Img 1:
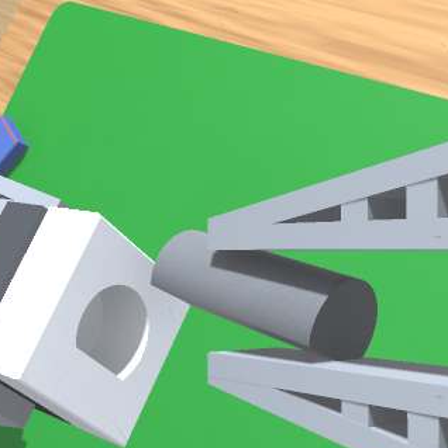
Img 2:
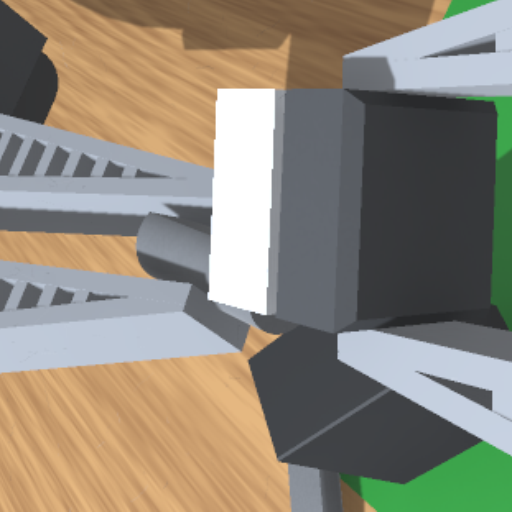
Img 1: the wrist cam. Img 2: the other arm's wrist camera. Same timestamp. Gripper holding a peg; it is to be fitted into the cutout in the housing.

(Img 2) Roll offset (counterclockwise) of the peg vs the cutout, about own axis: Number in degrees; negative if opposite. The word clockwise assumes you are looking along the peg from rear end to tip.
+9.5

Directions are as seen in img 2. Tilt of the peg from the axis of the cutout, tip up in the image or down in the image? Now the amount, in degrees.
down, 7.5°

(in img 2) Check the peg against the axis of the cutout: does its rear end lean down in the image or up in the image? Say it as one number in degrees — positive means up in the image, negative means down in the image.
+7.5

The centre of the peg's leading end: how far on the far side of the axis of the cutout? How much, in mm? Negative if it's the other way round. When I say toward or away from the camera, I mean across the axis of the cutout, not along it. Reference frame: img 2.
+6.4

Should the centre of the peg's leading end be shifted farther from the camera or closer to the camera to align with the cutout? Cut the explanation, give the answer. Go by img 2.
closer
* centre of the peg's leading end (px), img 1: [183, 273]
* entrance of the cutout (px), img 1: [113, 335]
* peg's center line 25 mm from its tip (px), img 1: [322, 322]
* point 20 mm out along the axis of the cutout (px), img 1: [220, 366]
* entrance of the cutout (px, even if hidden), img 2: [287, 194]
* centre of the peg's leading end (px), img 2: [285, 288]
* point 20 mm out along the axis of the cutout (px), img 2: [196, 183]
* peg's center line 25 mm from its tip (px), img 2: [180, 244]
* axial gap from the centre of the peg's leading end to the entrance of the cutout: 3.8 mm
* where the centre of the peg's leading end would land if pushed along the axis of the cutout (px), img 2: [304, 292]
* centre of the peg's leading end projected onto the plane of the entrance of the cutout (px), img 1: [164, 269]
